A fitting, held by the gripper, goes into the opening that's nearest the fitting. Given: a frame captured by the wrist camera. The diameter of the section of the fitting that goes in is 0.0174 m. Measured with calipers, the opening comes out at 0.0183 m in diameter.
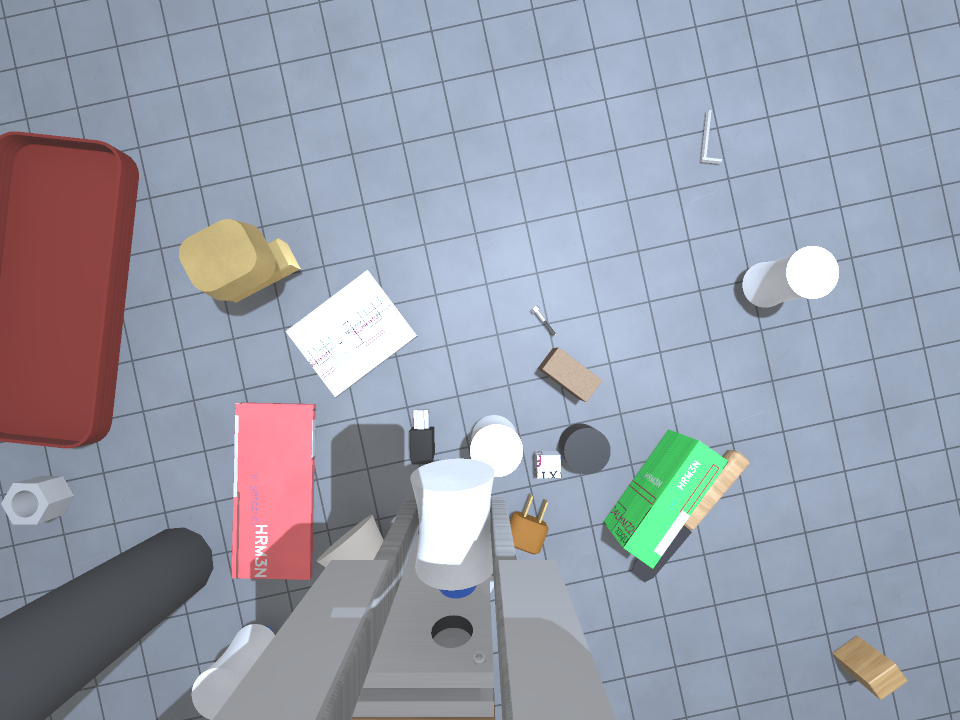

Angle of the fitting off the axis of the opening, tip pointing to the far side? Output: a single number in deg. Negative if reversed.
3
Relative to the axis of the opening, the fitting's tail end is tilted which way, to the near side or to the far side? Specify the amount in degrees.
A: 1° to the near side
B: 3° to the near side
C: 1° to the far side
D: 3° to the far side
B
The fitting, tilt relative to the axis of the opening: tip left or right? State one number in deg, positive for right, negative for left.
3
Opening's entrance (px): (452, 630)
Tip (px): (458, 584)
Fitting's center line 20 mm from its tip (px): (455, 540)
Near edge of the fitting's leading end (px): (458, 598)
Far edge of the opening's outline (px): (452, 615)
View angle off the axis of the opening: 52°
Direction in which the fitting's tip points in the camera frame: [0.04, 1.00, 0.06]
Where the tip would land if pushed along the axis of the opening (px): (458, 630)
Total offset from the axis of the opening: 2.6 mm
